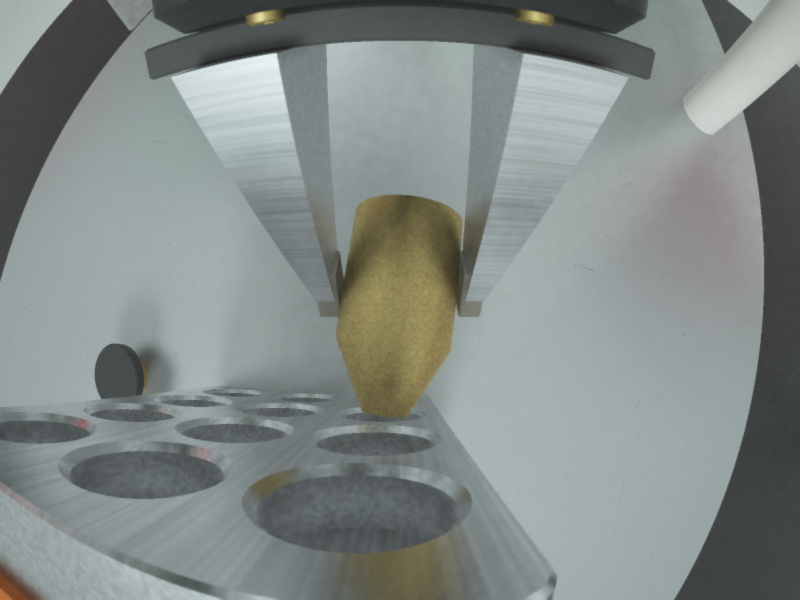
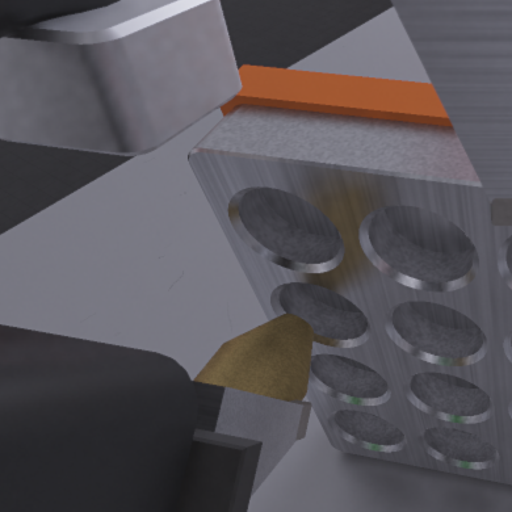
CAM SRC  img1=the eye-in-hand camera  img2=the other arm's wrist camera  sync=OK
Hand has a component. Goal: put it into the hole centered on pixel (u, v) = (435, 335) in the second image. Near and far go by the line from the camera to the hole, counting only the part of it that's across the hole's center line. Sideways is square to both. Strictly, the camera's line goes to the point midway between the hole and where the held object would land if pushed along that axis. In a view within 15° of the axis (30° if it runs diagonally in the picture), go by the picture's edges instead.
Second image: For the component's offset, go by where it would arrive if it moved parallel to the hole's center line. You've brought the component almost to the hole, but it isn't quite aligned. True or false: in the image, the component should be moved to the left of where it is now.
False
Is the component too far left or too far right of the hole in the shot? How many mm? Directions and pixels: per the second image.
Left, 42 mm
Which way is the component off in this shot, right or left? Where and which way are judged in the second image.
It's off to the left.
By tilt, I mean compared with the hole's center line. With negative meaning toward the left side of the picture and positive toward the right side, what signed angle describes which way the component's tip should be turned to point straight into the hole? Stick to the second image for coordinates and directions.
-6°
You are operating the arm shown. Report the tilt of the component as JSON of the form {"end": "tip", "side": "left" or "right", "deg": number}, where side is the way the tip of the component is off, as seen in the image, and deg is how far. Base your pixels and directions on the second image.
{"end": "tip", "side": "right", "deg": 6}
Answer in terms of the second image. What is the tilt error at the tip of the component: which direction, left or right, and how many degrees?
Right, 6°
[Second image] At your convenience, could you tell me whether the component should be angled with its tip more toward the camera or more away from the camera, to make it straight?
Away
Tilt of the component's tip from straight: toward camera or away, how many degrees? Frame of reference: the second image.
Toward, 4°
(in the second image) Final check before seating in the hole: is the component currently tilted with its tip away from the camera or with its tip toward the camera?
It is tilted with its tip 4° toward the camera.
